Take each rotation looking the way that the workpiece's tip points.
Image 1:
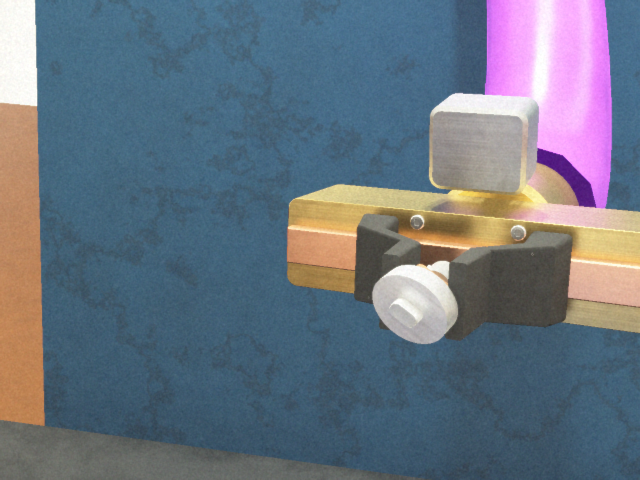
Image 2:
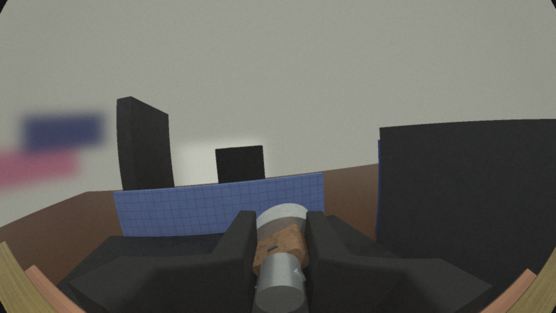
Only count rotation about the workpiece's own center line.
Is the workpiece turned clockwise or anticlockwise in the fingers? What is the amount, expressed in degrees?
anticlockwise, 32°

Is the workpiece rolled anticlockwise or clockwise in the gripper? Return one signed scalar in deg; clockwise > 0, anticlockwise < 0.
-32
